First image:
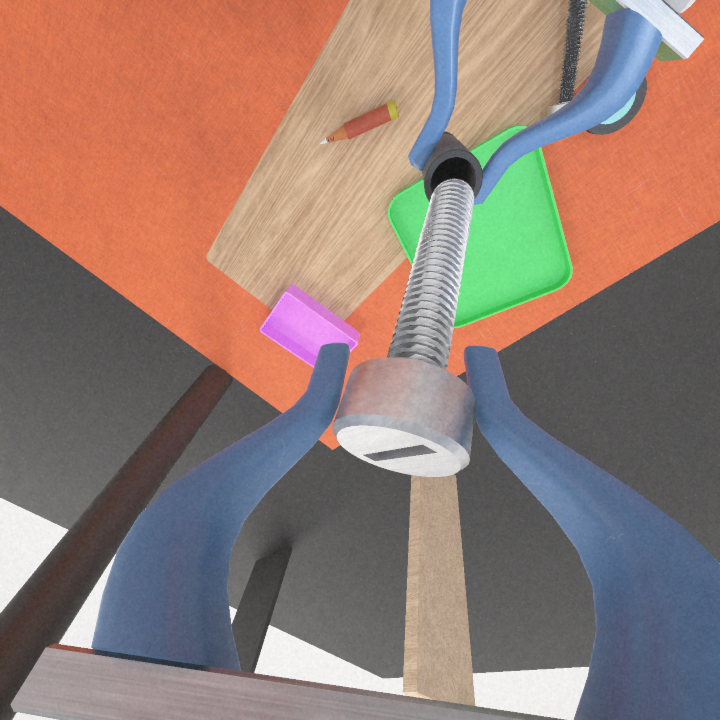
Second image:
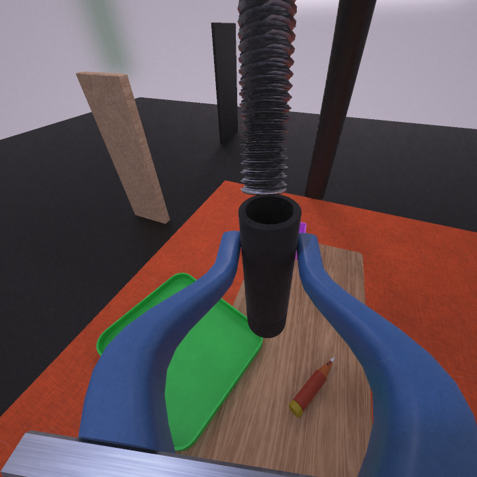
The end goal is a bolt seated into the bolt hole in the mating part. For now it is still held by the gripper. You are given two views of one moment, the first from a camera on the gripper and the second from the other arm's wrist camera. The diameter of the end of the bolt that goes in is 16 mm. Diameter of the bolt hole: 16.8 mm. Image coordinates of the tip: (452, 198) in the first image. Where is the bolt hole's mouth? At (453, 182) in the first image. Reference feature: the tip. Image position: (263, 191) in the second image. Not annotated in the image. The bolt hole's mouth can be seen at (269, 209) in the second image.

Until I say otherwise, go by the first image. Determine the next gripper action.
Swing the bolt's tail end 9.2 deg to the right and 17.9 deg toward the top of the picture, pivoting on its tip. Move the bolt 4.5 mm toward the top of the picture. Then slide it straight in.

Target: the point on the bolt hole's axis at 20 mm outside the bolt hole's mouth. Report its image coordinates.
(458, 194)

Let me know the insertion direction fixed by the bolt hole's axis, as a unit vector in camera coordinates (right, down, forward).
[0.11, -0.61, 0.79]

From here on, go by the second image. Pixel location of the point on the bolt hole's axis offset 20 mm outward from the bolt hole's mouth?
(271, 151)

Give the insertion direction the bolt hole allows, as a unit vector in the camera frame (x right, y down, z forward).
[0.06, 0.75, 0.66]

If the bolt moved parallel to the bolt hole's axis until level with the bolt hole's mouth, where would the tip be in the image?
(263, 202)

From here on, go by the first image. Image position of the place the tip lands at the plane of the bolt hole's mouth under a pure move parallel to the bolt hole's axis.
(451, 195)
